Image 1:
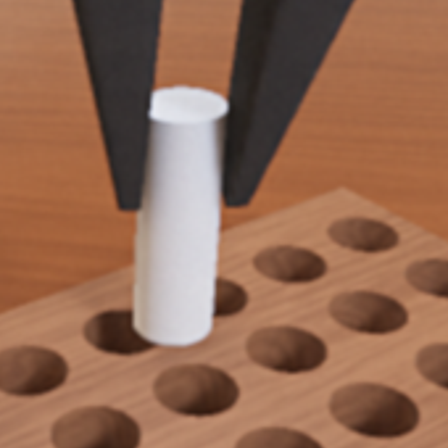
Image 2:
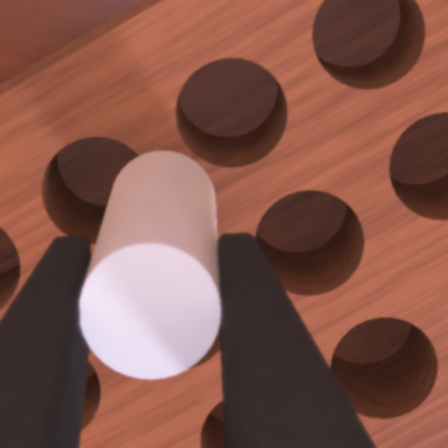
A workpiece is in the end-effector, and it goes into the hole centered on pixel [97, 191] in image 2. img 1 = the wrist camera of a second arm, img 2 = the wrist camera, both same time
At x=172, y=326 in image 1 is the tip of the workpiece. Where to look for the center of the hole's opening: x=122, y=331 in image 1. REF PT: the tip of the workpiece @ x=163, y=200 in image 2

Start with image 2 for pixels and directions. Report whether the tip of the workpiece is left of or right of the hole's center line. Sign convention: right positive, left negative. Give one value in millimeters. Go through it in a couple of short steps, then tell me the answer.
Tip at x=163, y=200, hole at x=97, y=191
Gap along the axis ≈ 1.9 mm
Pushed straight in, it lands at x=163, y=197
Its miss has a component of 66.4 px right
Scale that way ≈ 5.57 px/mm
Offset = 66.4 / 5.57 = 11.9 mm
Final answer: +11.9

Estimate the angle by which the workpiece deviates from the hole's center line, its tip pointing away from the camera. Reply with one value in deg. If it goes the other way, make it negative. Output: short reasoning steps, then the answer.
If it were straight, the workpiece would be seen about 15° from end-on
It's seen about 15° from end-on
Its back end leans 15 - 15 = 0°
Final answer: 0

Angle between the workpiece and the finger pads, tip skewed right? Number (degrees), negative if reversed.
+1

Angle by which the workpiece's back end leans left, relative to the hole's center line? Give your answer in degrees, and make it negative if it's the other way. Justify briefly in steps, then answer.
Tip at x=163, y=200
50 mm back along its center line: x=152, y=293
If it were straight, that would be at x=155, y=297
The difference has a component of 3.7 px left
At about 7.29 px/mm, that's 3.7 / 7.29 = 0.5 mm
Its back end leans asin(0.5 / 50) = 1° that way, so its tip points right
Final answer: +1
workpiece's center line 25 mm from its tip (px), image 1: x=176, y=236
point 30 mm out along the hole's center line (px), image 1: x=126, y=224
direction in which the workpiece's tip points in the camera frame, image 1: [0.02, 0.82, 0.57]
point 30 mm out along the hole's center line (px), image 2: x=82, y=241
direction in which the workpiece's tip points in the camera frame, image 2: [0.00, -0.16, 0.99]
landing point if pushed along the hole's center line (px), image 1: x=171, y=332

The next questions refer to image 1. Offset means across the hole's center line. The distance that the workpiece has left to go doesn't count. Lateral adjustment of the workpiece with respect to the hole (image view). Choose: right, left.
Left

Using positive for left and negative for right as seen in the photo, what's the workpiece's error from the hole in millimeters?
-12.0 mm
